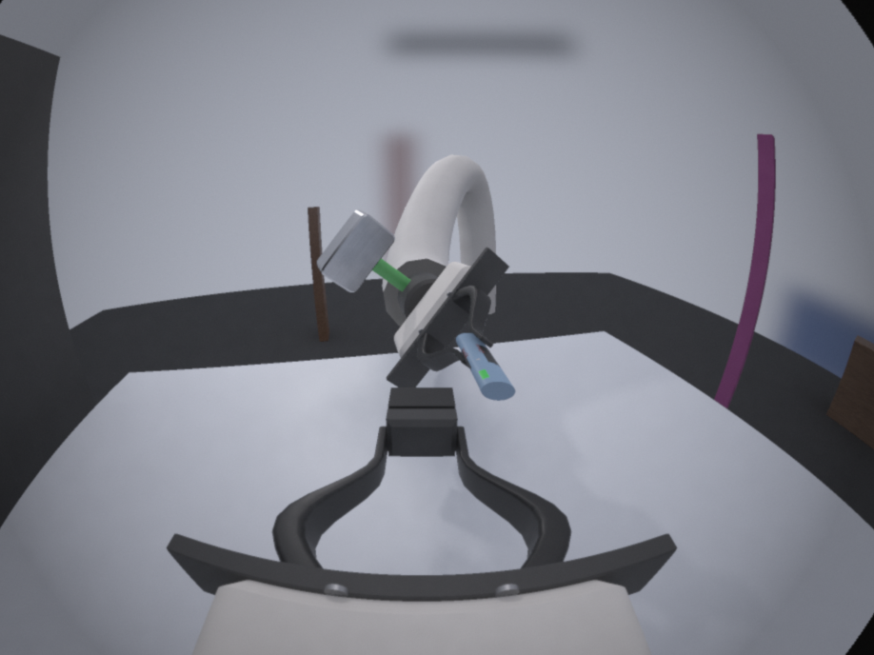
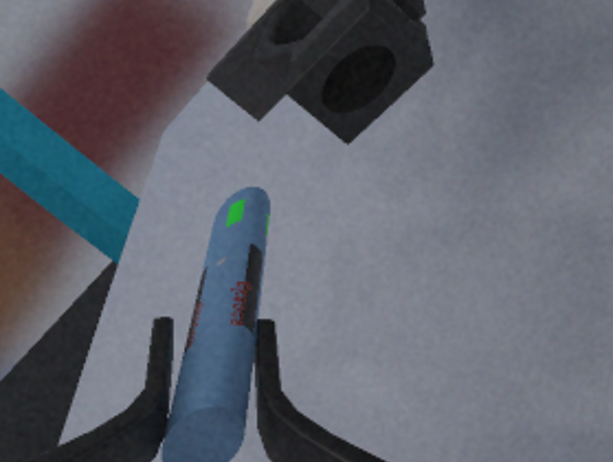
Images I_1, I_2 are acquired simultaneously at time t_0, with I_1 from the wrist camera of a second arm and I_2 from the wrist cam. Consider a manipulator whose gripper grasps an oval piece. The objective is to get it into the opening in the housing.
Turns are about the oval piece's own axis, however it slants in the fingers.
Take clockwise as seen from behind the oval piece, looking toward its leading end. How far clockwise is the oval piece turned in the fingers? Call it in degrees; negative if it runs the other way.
26
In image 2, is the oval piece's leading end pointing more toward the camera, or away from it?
away
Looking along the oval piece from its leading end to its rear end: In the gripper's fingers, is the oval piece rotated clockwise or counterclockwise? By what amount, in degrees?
counterclockwise, 26°
